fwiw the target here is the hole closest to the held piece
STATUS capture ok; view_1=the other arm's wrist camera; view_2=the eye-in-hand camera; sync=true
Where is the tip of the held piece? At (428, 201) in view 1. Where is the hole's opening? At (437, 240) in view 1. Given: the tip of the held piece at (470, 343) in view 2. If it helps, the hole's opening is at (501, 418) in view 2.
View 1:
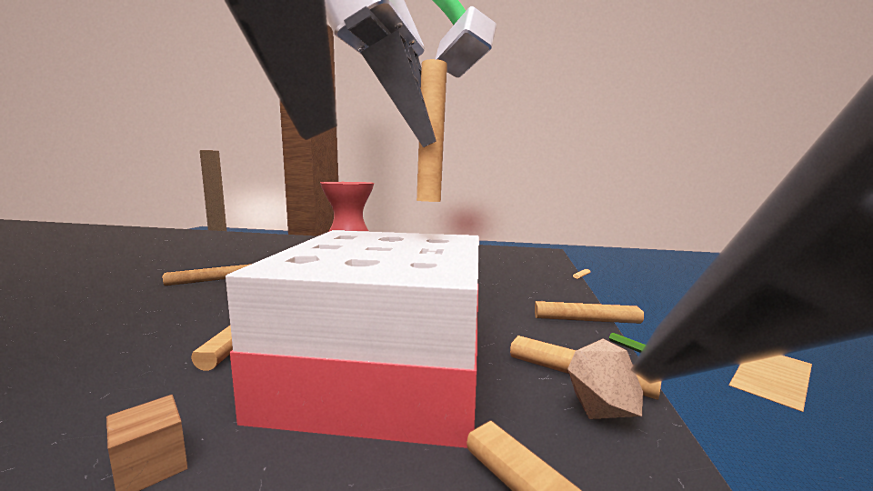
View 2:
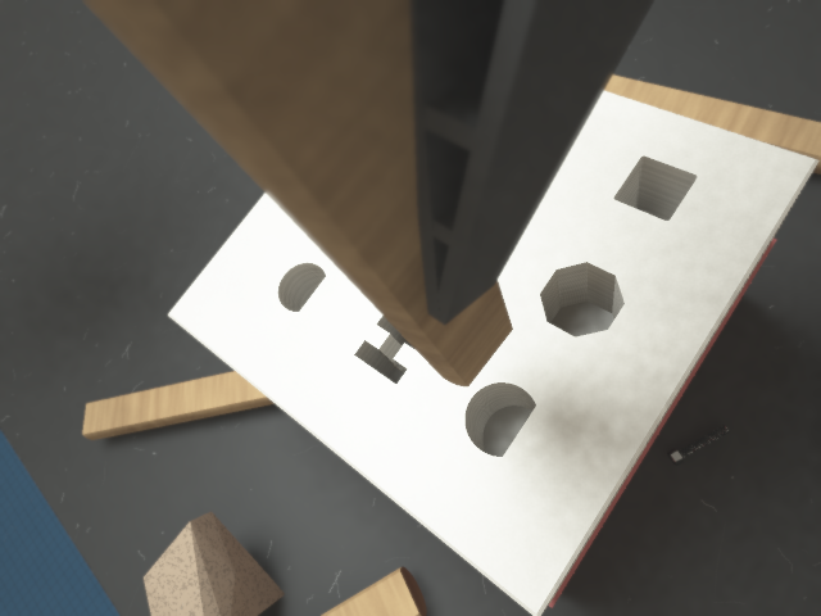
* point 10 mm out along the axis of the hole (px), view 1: (438, 228)
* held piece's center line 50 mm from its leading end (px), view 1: (431, 130)
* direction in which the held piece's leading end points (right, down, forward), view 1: [-0.05, 0.99, 0.14]
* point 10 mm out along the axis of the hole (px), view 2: (495, 410)
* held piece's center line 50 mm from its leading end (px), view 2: (403, 229)
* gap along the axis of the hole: 31 mm
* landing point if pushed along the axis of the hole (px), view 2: (494, 382)
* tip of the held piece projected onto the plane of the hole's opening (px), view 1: (428, 242)
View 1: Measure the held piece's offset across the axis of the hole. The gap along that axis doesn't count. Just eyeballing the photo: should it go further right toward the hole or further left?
It should go further right.
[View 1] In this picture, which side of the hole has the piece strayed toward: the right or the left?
It has strayed toward the left.
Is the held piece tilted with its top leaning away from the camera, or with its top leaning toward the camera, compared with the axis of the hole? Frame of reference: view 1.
away
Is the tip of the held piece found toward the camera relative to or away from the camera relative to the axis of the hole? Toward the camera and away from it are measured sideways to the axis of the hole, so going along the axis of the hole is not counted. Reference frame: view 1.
toward
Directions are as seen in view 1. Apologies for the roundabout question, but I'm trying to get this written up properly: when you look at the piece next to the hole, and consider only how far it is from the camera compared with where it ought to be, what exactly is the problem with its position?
It's too close to the camera
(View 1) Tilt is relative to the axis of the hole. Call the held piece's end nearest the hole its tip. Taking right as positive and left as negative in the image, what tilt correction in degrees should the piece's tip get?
2°
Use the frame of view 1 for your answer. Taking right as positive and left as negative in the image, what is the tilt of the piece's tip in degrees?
-2°
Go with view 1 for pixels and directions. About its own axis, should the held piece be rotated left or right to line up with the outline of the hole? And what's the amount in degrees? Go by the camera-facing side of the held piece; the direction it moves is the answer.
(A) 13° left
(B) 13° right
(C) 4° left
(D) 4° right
D
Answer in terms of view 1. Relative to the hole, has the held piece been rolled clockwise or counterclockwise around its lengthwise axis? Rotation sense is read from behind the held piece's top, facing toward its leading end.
clockwise
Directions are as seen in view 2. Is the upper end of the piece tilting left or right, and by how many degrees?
Right, 2 degrees
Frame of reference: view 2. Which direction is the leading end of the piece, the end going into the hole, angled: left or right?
left
